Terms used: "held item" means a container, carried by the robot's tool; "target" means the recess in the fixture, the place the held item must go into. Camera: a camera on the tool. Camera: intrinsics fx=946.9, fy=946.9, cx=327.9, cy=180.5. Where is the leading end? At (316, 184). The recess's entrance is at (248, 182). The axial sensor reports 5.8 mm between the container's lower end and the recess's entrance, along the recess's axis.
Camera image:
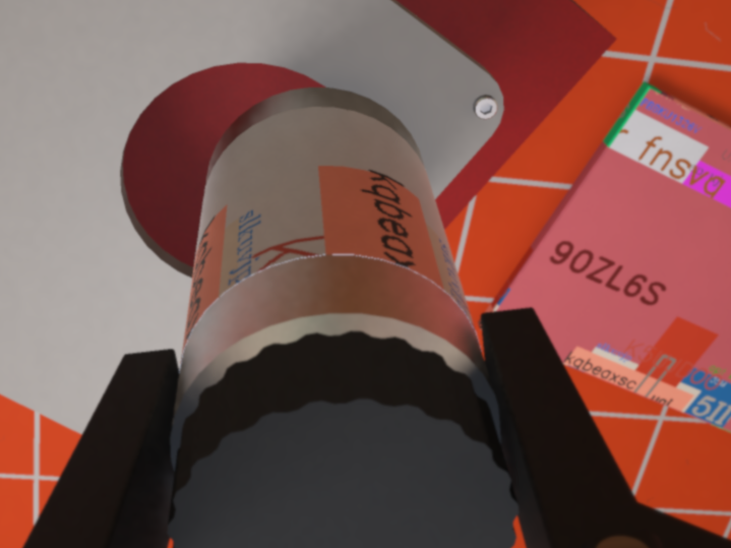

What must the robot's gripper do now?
Move the container 13.5 mm to the left. Then slide it straight in.
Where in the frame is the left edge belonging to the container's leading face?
(217, 190)
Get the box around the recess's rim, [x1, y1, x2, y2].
[120, 62, 373, 289]
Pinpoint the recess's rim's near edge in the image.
(237, 62)
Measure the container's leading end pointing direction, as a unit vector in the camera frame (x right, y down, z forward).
[-0.05, -0.46, 0.88]
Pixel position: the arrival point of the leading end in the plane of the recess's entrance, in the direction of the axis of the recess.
(314, 171)
